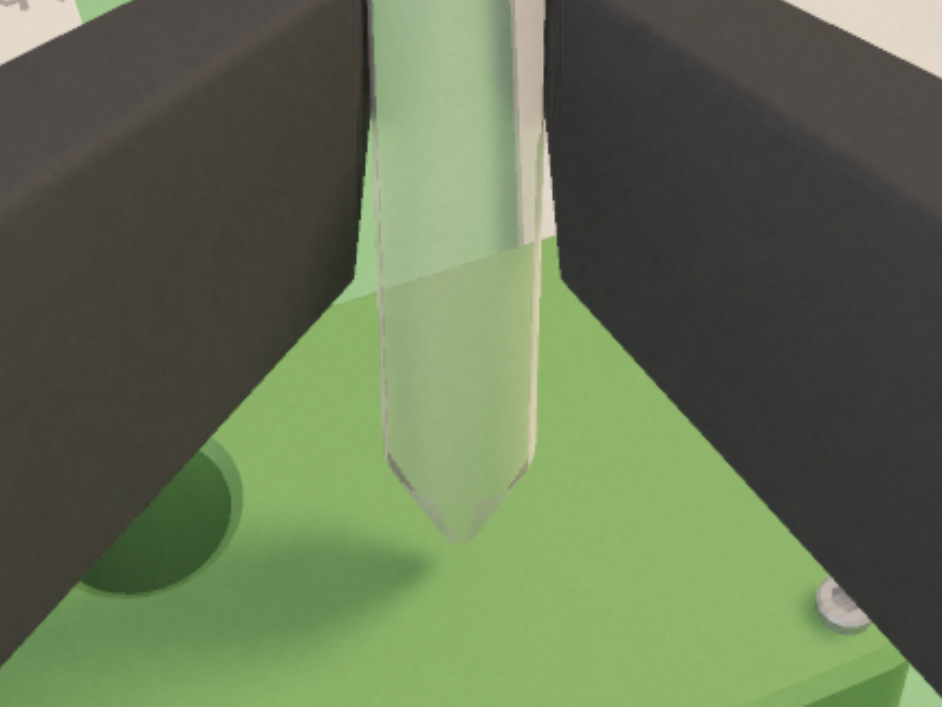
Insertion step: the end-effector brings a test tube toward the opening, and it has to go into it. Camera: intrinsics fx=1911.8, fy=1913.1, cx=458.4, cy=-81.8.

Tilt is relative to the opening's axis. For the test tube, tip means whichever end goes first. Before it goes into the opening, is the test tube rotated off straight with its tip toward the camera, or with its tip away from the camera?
It's rotated with its tip toward the camera.
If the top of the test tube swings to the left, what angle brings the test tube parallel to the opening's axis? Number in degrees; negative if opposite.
0
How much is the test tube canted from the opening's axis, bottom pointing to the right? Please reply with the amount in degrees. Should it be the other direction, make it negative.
0
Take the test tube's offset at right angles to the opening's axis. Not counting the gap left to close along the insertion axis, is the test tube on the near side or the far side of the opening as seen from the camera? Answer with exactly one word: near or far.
near
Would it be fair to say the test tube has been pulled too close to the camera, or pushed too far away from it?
pulled
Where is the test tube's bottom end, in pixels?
(459, 529)
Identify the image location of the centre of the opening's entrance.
(138, 505)
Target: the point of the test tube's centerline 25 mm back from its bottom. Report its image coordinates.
(458, 314)
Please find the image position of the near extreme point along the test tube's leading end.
(462, 544)
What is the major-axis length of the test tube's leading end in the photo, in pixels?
37
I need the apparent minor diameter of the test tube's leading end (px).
30
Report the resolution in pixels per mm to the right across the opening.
11.8
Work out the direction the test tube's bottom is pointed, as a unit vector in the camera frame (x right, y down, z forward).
[0.00, 0.82, 0.57]
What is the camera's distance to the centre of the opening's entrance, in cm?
17.4 cm
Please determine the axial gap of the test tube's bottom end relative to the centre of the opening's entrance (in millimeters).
4
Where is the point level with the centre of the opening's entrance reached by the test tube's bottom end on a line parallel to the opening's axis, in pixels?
(459, 557)
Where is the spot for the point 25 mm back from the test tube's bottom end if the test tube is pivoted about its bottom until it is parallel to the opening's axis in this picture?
(459, 330)
